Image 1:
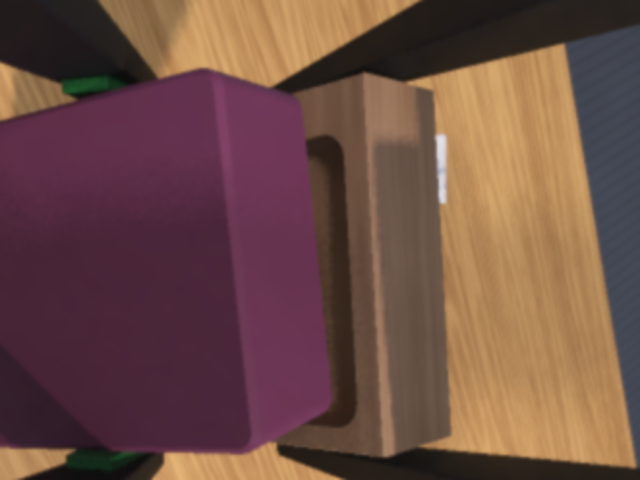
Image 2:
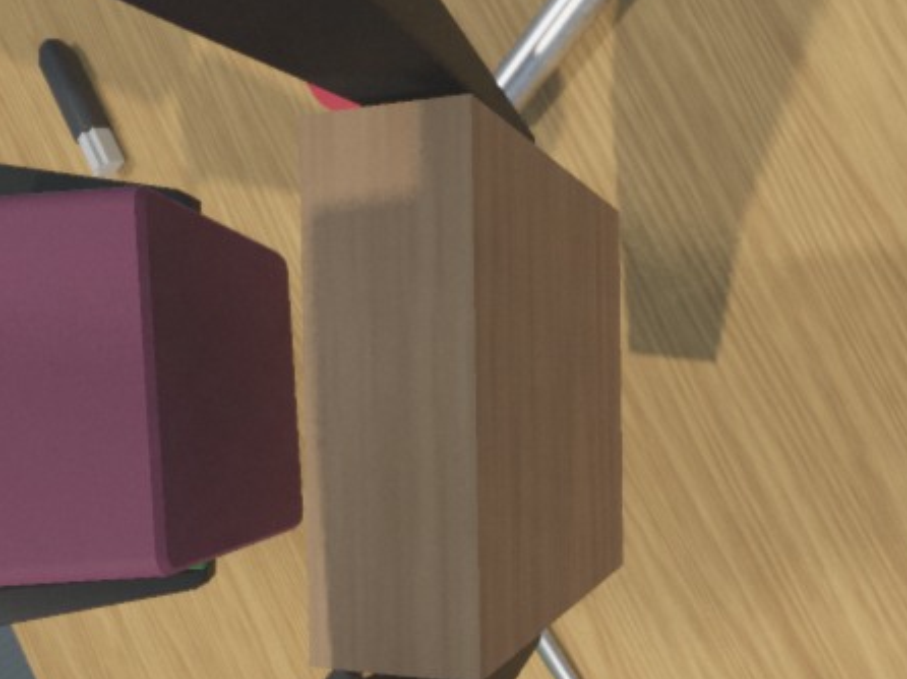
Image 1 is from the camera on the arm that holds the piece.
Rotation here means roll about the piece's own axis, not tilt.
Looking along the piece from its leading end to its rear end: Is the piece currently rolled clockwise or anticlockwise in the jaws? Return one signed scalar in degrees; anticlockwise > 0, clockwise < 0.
-5

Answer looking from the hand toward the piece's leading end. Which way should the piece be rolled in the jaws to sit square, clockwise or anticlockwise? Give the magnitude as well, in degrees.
5° clockwise
